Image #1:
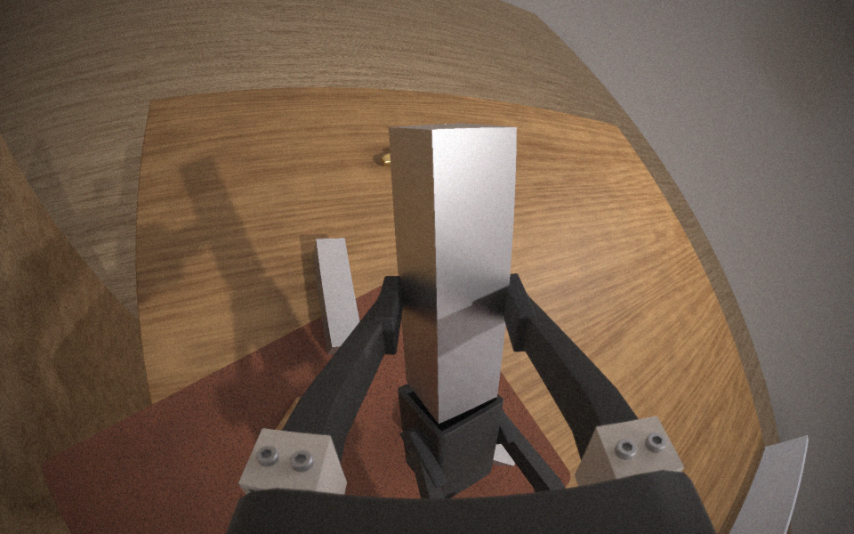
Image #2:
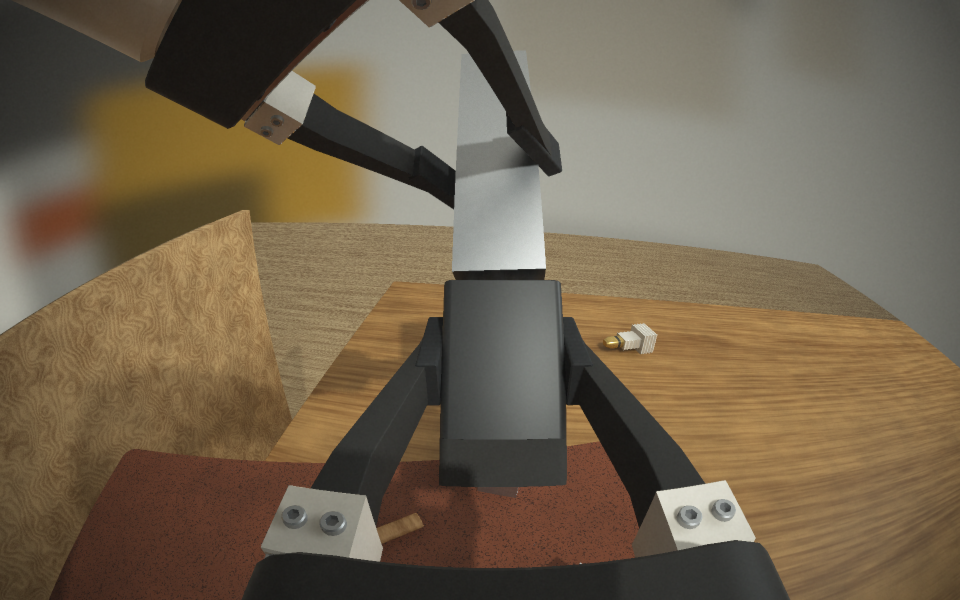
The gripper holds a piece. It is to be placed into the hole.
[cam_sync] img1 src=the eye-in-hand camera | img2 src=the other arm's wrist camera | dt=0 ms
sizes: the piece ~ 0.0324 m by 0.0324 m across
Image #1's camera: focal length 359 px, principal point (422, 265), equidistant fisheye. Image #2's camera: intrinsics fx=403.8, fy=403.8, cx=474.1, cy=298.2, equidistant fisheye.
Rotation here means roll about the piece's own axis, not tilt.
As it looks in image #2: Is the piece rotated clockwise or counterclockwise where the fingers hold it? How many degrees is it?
30° clockwise
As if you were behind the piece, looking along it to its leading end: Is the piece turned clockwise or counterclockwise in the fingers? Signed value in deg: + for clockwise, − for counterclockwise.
-30
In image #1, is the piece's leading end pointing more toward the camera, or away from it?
Away
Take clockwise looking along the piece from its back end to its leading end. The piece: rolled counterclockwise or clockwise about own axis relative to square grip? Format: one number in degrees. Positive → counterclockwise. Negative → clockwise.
30
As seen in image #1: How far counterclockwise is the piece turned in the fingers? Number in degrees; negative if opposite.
30
